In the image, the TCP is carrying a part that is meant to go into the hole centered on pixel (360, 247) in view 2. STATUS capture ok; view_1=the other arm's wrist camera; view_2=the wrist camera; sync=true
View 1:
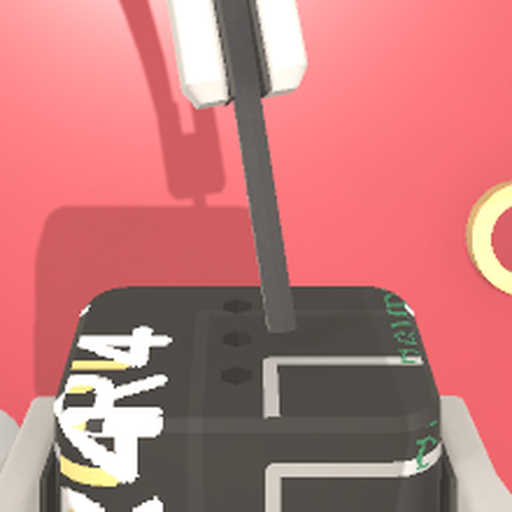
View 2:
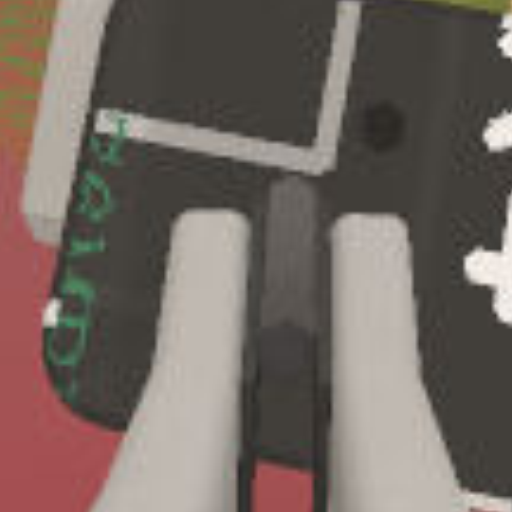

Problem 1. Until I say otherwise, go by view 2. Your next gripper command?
Swing the part's rear end 7° to the left and 10° toward the top of the picture, pivoting on its tip. Turn it 7° clockwise, as seen from its rear end. Shift the part 4.2 mm to the right and 2.9 mm toward the bottom of the picture. Then slide it straight in.

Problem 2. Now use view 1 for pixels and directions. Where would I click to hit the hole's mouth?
[237, 338]

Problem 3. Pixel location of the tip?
[282, 329]

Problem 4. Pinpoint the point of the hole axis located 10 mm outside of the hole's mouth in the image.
[236, 246]

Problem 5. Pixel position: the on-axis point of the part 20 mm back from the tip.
[252, 134]

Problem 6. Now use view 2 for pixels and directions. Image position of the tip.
[291, 199]

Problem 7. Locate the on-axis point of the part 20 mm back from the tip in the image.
[289, 270]

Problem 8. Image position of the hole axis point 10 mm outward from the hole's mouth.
[343, 254]

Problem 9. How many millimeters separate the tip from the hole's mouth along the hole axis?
2.1 mm

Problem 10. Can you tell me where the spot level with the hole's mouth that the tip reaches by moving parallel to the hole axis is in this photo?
[295, 199]

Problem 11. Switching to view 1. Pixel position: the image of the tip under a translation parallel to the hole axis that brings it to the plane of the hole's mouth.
[282, 348]

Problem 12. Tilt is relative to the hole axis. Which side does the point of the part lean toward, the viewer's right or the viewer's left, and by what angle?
The viewer's right, 9°

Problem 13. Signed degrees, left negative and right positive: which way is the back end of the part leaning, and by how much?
-9°
